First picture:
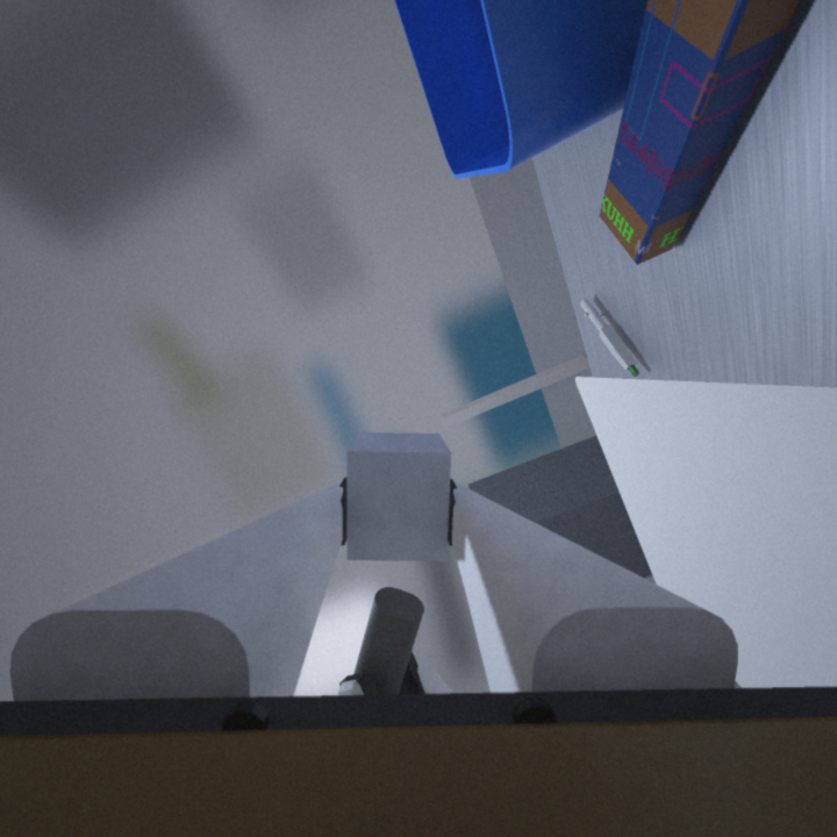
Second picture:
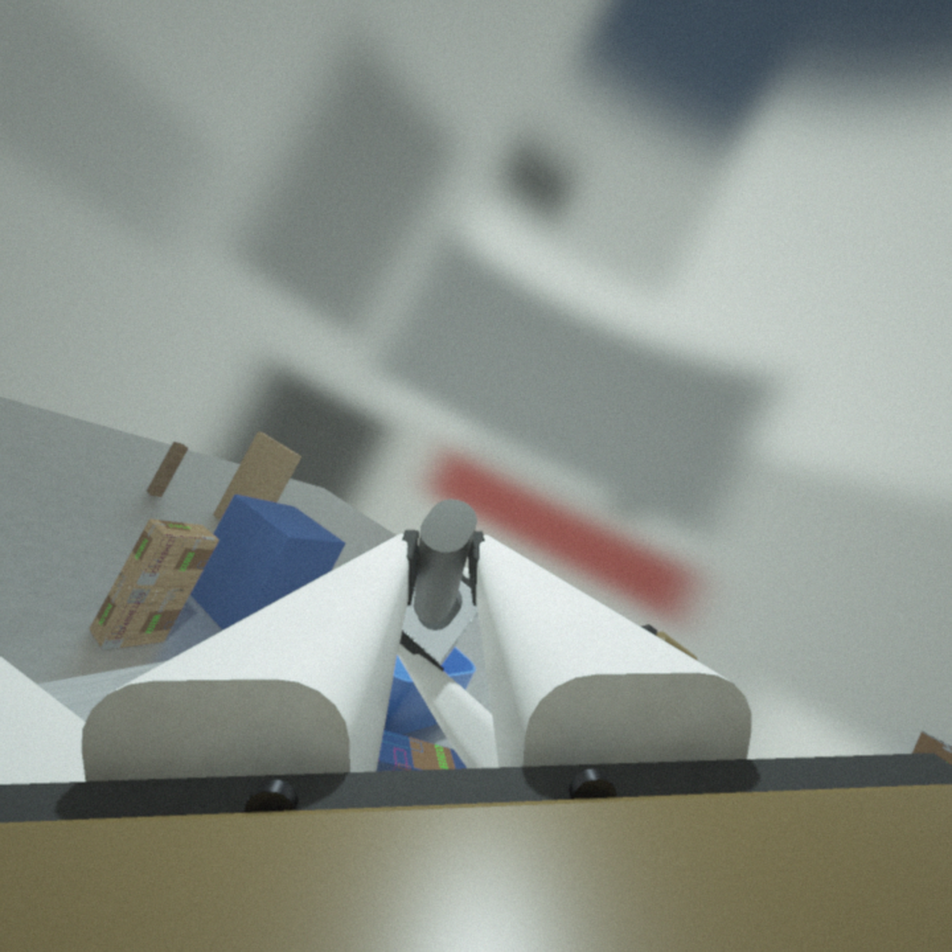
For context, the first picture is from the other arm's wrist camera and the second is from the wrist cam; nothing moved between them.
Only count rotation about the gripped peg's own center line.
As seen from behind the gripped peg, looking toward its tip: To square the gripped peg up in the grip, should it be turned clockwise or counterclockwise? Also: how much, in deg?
counterclockwise, 27.4 deg
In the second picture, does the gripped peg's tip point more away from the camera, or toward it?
away
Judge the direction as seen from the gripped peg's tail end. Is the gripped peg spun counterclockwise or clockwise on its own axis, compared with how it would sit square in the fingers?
clockwise
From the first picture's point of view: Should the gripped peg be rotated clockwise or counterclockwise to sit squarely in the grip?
clockwise
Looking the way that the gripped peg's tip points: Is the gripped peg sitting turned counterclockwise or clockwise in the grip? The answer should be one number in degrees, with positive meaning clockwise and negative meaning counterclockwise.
27.4
